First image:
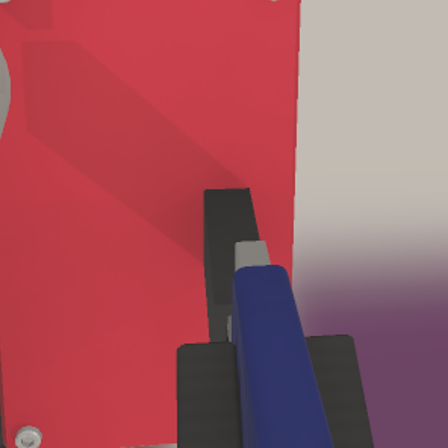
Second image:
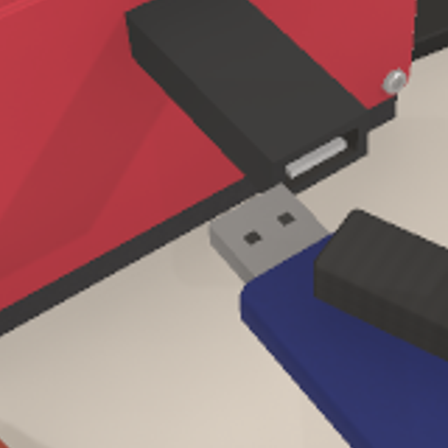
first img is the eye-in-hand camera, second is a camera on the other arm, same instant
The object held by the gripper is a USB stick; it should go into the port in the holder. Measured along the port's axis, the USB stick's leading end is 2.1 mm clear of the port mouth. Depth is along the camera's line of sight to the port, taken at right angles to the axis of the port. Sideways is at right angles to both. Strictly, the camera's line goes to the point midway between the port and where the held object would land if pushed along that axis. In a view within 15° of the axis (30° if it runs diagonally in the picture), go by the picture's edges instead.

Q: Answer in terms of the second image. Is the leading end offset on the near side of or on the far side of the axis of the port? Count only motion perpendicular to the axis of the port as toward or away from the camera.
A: near side
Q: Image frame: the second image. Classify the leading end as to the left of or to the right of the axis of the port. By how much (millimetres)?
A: 12.6 mm left
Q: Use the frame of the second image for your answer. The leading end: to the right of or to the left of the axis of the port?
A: left
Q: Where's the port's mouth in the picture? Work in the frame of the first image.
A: (242, 349)
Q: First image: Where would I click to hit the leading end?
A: (249, 276)
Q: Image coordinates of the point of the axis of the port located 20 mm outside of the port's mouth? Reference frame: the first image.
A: (255, 445)
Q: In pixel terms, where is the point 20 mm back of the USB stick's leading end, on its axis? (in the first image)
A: (266, 363)
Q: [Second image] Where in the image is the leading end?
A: (245, 212)
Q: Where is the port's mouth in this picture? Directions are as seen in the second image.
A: (322, 159)
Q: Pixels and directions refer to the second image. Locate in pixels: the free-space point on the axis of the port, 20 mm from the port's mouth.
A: (414, 249)
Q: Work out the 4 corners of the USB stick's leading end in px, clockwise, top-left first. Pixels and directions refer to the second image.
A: (206, 222), (281, 181), (282, 203), (209, 244)
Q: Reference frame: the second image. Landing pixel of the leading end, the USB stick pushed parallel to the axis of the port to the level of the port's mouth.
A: (236, 203)
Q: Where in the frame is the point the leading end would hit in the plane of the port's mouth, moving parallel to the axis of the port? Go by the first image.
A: (248, 268)
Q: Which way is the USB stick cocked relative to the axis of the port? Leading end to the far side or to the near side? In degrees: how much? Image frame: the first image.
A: 0°
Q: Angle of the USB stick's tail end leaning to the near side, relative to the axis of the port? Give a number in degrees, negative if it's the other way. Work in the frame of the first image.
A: 0
